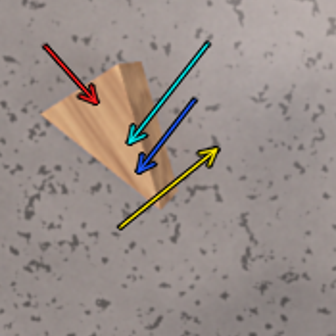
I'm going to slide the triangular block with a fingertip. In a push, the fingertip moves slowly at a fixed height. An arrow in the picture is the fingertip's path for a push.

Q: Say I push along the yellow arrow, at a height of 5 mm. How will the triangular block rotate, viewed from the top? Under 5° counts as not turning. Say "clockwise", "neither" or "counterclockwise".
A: counterclockwise
